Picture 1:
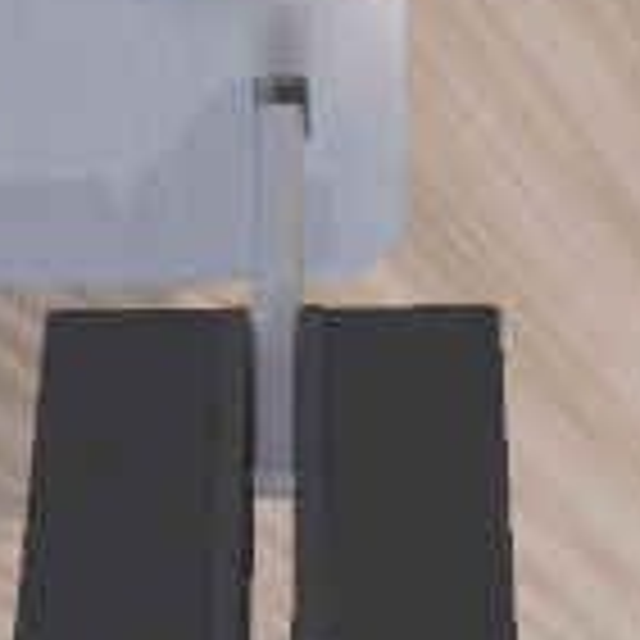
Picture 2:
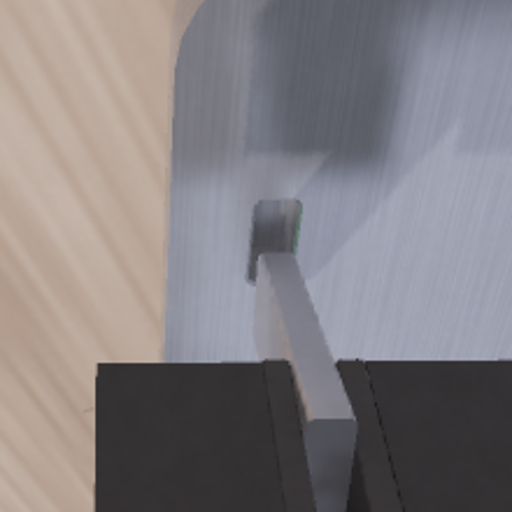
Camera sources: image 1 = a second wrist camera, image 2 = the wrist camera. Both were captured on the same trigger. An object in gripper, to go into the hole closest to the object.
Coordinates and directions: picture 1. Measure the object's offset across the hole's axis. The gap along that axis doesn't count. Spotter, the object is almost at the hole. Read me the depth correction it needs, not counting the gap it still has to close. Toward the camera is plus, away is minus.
-3 mm
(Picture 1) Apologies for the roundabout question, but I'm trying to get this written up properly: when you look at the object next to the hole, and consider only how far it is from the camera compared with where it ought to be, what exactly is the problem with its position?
It's too close to the camera
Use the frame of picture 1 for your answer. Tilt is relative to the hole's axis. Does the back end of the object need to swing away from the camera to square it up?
No
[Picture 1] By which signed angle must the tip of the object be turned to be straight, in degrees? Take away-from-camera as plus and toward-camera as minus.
+13°
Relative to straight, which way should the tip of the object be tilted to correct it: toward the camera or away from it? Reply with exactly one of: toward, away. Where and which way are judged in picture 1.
away
